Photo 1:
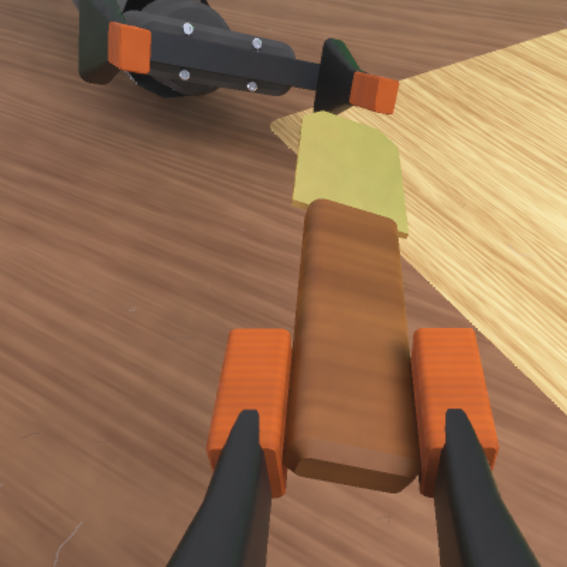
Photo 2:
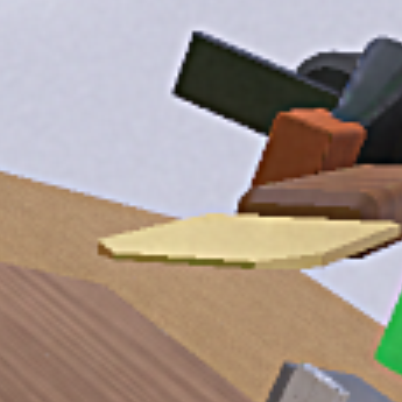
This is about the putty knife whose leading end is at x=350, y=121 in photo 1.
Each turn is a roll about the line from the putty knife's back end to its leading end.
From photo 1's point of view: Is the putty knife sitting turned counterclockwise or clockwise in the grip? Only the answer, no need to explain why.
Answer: clockwise
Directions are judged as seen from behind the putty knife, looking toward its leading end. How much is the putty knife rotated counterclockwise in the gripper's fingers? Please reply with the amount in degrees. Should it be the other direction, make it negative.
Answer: -20
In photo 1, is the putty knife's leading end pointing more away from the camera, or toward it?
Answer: away
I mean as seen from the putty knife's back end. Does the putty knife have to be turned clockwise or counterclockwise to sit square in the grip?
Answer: counterclockwise
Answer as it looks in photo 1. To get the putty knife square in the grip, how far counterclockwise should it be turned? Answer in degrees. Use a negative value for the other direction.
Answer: 20
